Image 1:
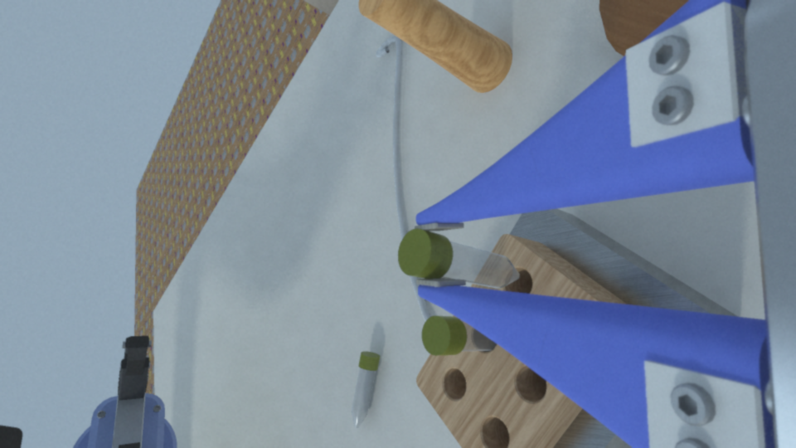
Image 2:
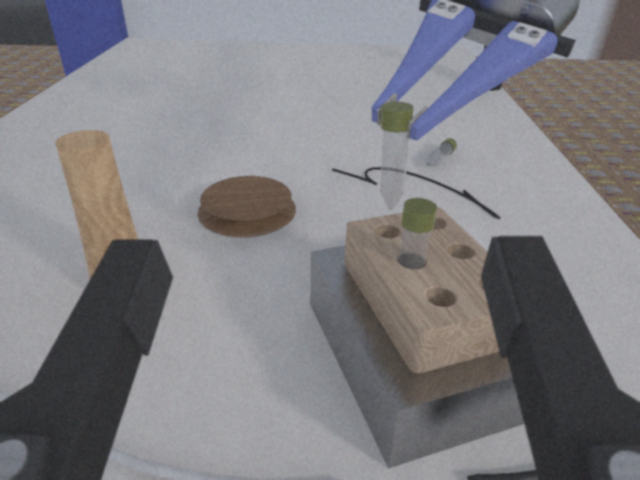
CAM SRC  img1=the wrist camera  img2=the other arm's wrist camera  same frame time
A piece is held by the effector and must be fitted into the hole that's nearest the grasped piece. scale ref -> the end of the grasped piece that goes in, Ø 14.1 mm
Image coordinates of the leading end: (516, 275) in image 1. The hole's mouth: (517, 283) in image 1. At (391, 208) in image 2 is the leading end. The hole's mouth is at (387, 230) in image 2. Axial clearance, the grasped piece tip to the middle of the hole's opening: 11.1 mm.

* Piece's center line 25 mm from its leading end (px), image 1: (480, 267)
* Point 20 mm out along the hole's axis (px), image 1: (491, 279)
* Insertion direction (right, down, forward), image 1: [0.74, 0.17, 0.65]
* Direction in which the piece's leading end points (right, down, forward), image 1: [0.74, 0.21, 0.63]
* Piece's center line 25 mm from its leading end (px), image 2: (393, 170)
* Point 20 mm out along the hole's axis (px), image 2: (391, 201)
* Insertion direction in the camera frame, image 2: [-0.02, 0.82, 0.57]
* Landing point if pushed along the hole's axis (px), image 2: (389, 224)
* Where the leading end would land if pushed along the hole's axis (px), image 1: (530, 277)

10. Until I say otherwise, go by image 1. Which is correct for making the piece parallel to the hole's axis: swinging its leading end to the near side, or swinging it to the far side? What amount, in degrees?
1 deg to the far side

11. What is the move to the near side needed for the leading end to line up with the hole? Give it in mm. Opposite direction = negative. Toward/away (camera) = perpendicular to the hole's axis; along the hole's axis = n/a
-6

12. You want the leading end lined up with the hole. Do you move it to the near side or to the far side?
Far side

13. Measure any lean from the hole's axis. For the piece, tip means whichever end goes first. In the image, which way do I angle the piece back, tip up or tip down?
Tip up

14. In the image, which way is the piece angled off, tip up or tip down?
Tip down

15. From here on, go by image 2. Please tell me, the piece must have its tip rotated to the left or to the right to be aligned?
To the left.
